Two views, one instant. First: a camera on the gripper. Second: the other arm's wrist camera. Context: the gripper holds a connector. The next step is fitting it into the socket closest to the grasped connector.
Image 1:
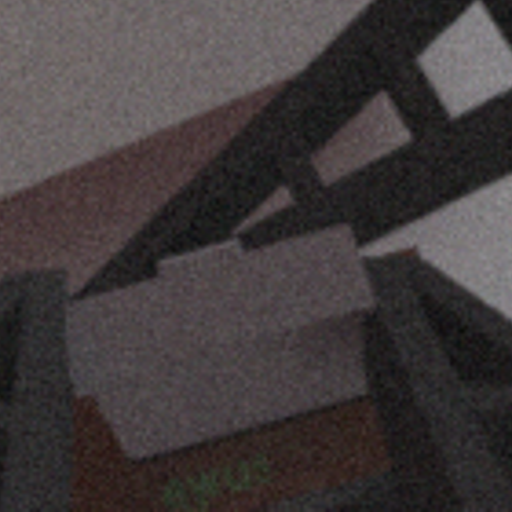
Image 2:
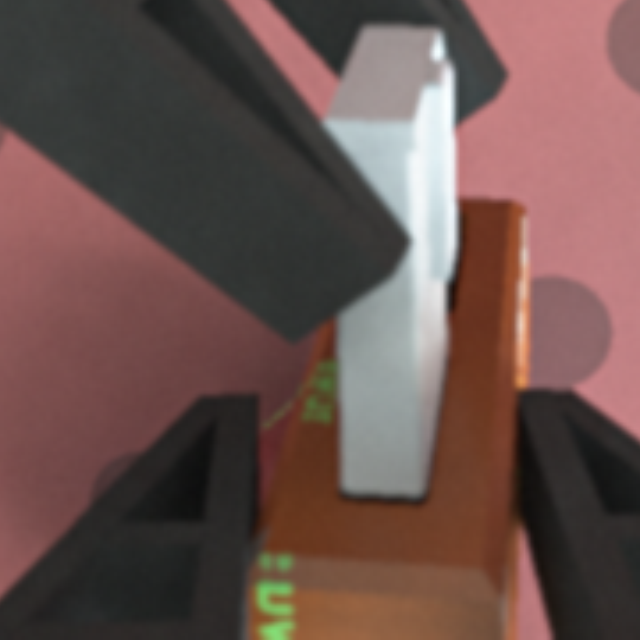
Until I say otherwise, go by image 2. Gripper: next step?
It's lined up and straight, so push it straight in.

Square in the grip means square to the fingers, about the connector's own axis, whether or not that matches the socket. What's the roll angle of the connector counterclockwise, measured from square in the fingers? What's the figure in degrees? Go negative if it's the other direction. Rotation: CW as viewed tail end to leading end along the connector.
11
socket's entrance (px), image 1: (240, 395)
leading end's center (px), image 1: (240, 393)
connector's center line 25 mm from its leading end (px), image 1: (214, 310)
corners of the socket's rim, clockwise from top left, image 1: (109, 393), (351, 324), (375, 397), (127, 468)
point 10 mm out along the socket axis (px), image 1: (232, 365)
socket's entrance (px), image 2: (397, 420)
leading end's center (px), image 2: (398, 417)
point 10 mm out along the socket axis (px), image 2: (393, 290)
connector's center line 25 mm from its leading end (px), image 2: (388, 85)
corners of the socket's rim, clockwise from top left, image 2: (372, 348), (449, 352), (427, 506), (336, 501)
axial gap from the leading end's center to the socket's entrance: 0.02 cm
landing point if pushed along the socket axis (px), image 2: (398, 420)
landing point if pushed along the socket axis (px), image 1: (241, 394)

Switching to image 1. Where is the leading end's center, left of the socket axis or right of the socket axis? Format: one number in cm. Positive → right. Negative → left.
0.00
